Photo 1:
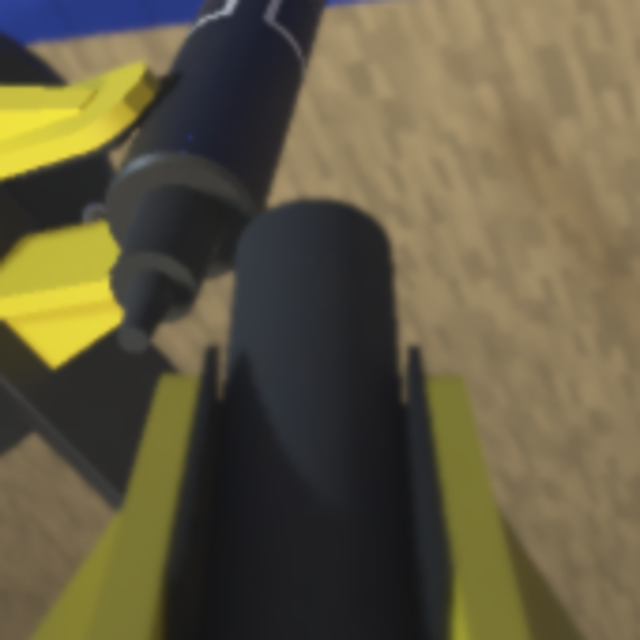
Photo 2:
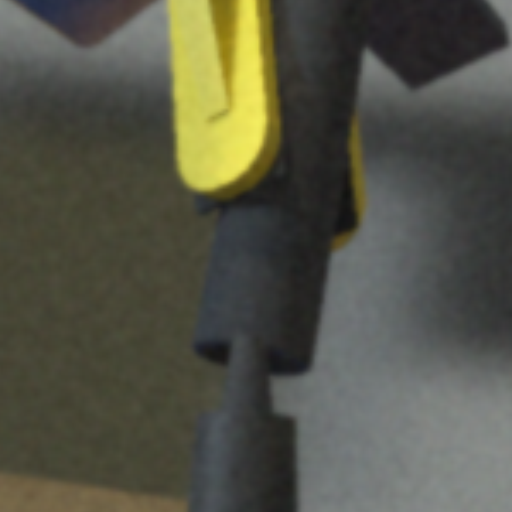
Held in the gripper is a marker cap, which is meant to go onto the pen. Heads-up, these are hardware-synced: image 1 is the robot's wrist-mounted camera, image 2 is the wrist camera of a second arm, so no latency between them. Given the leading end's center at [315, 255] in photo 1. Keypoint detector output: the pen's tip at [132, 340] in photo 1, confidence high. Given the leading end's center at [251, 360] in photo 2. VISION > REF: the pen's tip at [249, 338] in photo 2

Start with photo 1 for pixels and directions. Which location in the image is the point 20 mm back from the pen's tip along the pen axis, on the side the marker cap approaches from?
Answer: [48, 552]

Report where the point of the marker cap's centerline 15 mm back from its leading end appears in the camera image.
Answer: [312, 419]

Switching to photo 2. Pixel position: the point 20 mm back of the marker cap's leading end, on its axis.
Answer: [285, 175]

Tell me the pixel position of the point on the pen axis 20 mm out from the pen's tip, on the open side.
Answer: [259, 108]

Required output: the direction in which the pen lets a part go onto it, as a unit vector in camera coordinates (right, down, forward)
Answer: [-0.03, 0.96, -0.29]

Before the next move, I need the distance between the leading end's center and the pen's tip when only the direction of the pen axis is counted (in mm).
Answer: 2

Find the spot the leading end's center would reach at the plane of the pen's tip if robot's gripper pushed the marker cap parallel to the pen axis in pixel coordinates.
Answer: [250, 377]

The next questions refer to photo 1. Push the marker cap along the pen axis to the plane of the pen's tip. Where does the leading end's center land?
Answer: [318, 241]

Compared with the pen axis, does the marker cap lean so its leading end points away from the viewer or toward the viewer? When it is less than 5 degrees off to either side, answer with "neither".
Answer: neither

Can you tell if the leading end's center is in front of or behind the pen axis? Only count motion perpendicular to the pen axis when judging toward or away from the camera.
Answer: in front

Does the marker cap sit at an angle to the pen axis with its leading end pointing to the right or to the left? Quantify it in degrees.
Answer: 8.3 degrees left

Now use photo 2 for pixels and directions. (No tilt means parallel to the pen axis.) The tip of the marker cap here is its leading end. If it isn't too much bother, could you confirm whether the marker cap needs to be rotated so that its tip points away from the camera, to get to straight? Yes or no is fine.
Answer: Yes

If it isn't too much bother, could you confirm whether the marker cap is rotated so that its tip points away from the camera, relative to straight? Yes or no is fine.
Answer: No
